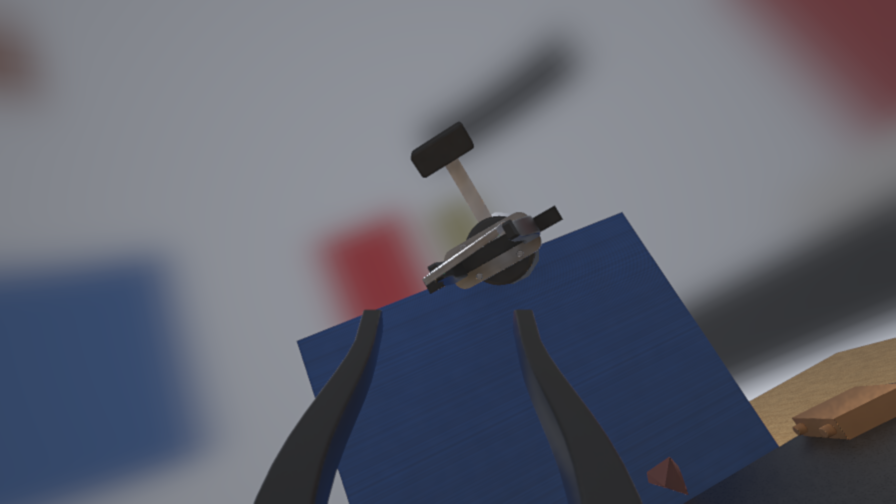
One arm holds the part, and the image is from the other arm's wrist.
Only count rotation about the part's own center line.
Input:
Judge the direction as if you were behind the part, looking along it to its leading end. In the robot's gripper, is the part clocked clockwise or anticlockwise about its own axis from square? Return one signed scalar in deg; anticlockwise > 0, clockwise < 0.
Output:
-5
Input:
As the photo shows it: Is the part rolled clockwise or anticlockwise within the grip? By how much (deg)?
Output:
anticlockwise, 5 degrees
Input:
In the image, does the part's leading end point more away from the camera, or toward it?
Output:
toward
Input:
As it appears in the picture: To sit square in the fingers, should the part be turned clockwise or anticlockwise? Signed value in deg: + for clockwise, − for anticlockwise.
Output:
+5
